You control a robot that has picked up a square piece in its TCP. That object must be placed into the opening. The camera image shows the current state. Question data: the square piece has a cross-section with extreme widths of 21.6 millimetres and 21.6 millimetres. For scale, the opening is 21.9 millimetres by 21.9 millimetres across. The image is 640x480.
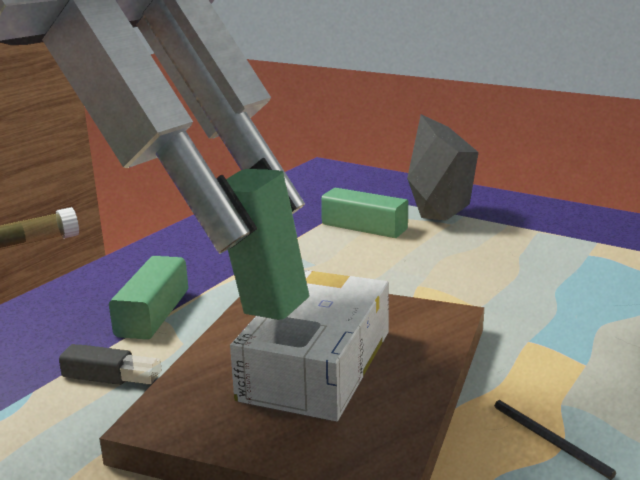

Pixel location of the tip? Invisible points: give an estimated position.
(276, 303)

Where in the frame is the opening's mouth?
(289, 331)

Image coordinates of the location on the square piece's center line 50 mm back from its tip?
(250, 190)

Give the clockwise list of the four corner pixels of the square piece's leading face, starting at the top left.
(240, 313), (271, 287), (312, 294), (282, 320)

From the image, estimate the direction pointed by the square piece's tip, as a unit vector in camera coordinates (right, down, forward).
[0.18, 0.90, 0.40]

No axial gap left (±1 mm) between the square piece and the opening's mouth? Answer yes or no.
no

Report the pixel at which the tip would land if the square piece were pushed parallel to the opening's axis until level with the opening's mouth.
(278, 329)

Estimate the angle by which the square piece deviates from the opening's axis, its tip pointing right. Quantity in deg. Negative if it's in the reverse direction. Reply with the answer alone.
9

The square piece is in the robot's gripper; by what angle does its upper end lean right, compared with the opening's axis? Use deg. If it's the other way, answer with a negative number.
-9

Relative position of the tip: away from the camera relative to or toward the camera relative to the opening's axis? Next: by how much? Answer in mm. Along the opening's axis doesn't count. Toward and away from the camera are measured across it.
away, 1.9 mm

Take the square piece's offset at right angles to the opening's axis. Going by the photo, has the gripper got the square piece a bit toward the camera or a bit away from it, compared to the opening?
A bit away from the camera, 1.9 mm.

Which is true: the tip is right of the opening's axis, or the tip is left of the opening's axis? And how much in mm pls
left, 4.5 mm

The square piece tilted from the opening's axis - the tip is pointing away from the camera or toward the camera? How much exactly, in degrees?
0 degrees

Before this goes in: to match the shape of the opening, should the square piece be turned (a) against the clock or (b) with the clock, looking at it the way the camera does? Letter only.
a

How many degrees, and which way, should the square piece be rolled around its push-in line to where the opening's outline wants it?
13° counterclockwise.
